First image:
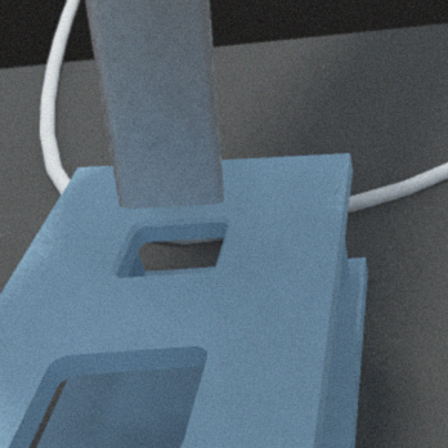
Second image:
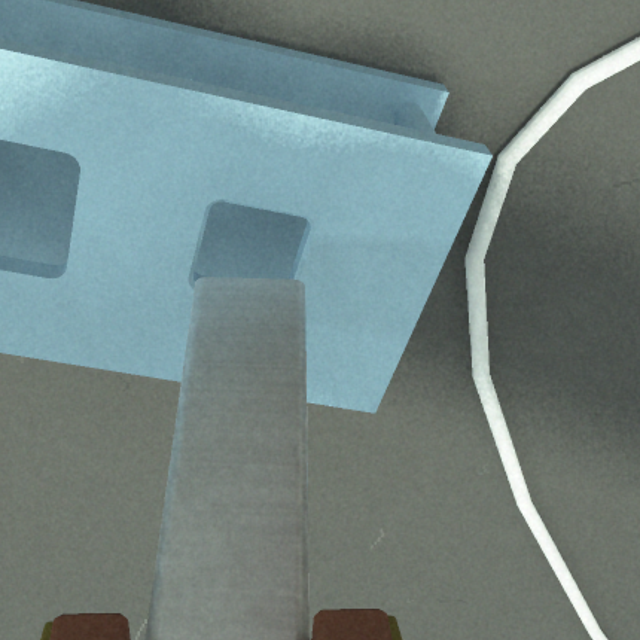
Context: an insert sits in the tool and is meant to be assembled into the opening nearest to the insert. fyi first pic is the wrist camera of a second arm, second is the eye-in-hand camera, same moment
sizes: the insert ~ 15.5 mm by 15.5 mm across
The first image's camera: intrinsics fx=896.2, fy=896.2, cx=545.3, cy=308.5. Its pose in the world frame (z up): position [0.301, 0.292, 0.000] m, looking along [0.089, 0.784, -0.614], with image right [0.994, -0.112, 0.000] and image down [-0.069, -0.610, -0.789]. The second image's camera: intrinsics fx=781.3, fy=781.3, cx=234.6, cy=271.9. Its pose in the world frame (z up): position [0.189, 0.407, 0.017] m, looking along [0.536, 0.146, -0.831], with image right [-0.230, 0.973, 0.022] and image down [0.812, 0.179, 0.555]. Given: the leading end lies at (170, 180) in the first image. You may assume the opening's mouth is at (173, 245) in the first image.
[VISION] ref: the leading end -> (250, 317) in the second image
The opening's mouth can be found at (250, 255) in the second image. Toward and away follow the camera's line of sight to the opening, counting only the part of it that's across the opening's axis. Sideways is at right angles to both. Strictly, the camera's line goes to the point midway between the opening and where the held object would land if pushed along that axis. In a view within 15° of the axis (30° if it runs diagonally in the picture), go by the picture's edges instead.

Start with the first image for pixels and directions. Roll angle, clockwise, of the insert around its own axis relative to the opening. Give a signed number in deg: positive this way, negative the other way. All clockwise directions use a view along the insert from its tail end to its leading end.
-14

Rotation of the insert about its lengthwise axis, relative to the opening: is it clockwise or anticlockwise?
anticlockwise

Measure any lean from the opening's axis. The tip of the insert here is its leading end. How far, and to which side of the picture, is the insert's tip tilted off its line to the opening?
8° to the left

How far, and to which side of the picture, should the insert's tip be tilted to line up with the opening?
8° to the right

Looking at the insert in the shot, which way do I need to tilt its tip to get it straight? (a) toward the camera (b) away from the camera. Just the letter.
a

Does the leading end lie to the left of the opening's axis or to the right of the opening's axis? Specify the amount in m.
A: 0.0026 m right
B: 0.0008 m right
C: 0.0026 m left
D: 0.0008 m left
A

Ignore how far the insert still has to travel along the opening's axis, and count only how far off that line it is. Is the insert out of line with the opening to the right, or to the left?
right
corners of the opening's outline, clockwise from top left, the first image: (136, 223), (228, 218), (212, 269), (112, 275)
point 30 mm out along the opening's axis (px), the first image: (122, 79)
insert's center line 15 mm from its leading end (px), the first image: (160, 96)
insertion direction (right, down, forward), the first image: [0.00, 0.79, 0.61]
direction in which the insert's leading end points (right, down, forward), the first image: [-0.16, 0.76, 0.63]
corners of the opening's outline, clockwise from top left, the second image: (212, 201), (314, 221), (286, 304), (190, 287)
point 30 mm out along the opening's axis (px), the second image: (260, 384)
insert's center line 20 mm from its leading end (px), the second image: (243, 430)
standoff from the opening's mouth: 0.0126 m
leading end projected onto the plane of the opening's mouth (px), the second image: (247, 269)
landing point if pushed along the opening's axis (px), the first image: (189, 244)
